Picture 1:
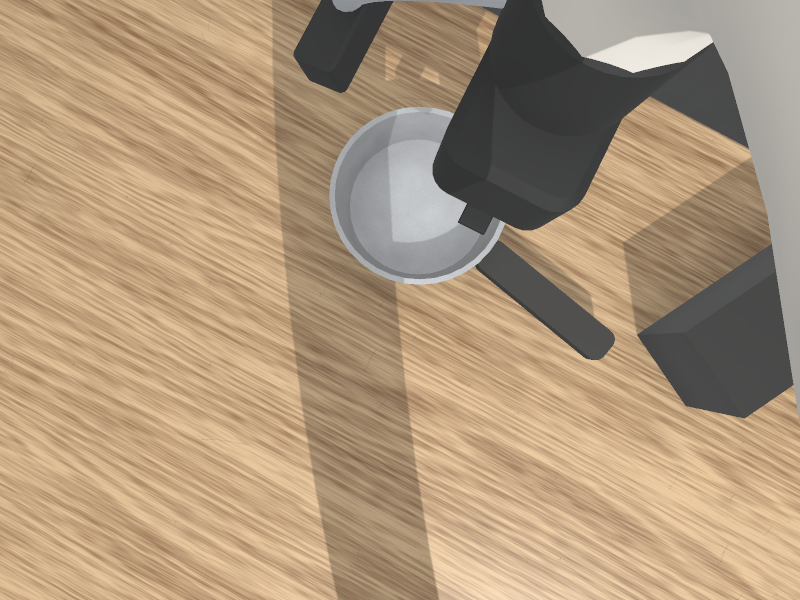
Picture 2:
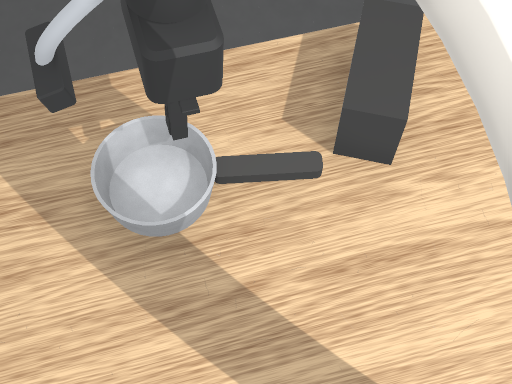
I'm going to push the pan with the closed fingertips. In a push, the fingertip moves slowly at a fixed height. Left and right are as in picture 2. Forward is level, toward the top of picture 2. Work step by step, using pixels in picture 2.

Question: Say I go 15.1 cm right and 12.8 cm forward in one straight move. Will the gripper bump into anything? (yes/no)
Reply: Path of the gripper's tip: (176, 126) to (329, 22)
Height above the table: 4.4 cm to 4.4 cm
Nothing is in the way.
Answer: no
